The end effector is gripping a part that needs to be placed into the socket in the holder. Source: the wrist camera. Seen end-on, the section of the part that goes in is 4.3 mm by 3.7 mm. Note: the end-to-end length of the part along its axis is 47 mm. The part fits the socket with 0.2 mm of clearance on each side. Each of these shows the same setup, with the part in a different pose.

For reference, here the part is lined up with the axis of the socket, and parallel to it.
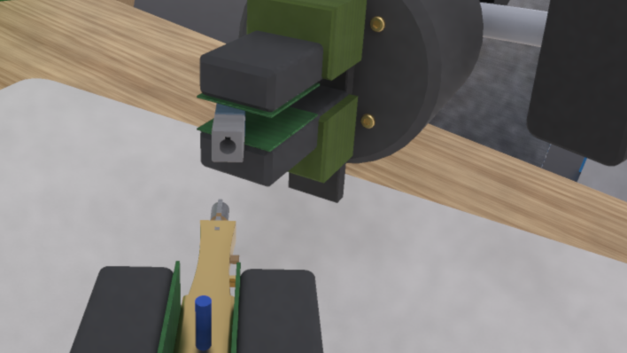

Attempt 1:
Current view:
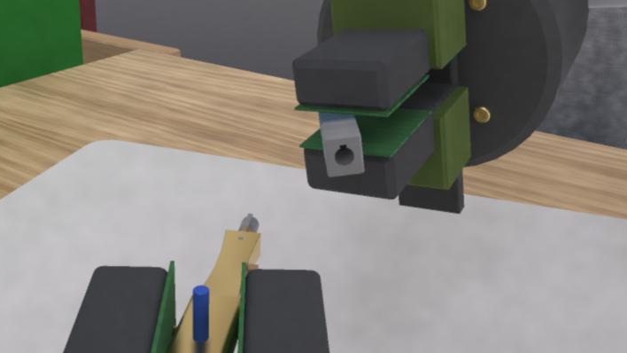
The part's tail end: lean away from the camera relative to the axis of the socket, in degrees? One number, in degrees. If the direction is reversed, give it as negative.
-3

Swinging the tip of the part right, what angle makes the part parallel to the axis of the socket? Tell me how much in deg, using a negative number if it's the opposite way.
-8

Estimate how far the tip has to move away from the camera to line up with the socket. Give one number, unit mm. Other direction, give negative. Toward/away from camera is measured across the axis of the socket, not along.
-11.4

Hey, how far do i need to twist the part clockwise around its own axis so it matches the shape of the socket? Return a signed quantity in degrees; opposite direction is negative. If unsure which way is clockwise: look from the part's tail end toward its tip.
-10
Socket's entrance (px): [344, 156]
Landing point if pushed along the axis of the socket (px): [251, 210]

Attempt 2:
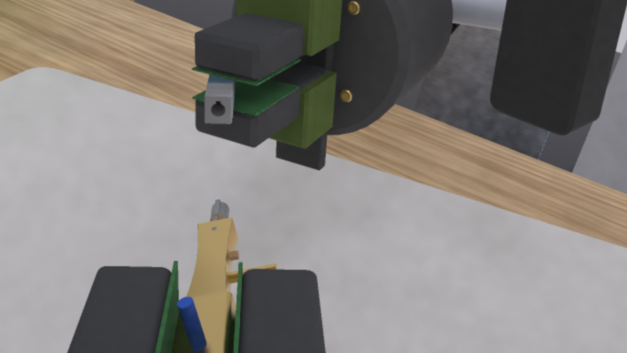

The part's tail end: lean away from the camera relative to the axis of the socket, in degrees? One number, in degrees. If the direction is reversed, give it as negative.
0

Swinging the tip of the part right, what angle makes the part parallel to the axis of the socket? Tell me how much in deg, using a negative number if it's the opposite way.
0

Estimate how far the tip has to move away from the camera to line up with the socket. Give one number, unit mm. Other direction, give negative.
2.6

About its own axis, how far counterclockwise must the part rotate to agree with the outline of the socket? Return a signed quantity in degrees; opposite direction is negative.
-14
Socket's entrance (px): [218, 109]
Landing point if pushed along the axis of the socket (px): [232, 103]

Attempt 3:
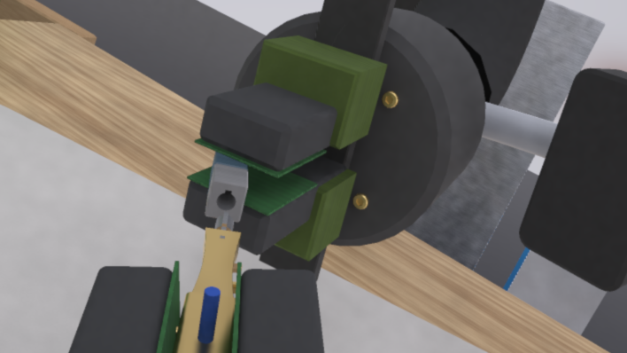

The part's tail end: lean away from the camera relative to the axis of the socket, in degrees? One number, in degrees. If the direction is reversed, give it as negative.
1

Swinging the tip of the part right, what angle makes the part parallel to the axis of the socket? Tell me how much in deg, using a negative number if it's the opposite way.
-3

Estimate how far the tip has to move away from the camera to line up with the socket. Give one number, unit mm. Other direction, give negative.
-1.8

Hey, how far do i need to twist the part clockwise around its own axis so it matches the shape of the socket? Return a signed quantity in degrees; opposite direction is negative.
4
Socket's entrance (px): [226, 201]
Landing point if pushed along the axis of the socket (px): [225, 209]

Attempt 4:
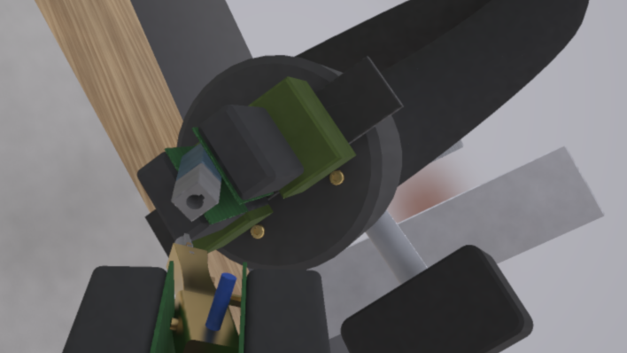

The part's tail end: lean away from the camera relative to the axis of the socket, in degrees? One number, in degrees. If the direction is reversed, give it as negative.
-16

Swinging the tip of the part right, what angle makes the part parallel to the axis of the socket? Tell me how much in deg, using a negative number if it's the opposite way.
9

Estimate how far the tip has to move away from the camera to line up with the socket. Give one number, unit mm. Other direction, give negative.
2.9

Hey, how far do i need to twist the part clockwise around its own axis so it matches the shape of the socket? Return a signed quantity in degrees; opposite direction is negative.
32
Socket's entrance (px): [194, 202]
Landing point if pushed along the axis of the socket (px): [193, 191]
